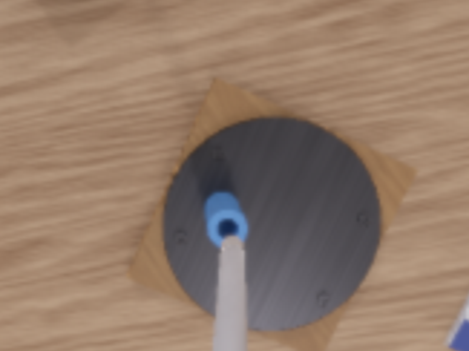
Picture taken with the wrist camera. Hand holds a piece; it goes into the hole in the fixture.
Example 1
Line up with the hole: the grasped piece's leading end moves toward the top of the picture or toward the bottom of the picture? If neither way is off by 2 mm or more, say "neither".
neither
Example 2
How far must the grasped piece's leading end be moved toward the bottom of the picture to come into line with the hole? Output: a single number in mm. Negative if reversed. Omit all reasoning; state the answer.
-0.3
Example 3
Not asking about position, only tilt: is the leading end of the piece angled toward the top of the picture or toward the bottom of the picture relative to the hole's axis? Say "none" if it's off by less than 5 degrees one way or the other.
none
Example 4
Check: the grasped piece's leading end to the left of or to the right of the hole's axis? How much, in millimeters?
Right, 0.1 mm
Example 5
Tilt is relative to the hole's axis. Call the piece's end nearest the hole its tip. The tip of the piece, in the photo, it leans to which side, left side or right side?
right
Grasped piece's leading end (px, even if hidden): [232, 245]
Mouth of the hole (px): [227, 229]
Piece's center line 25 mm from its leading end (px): [232, 265]
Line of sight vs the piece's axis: 14 degrees
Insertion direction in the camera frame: [0.00, -0.21, 0.98]
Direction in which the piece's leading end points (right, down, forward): [0.07, -0.21, 0.98]
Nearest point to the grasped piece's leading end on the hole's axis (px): [232, 245]
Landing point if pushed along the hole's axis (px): [227, 229]
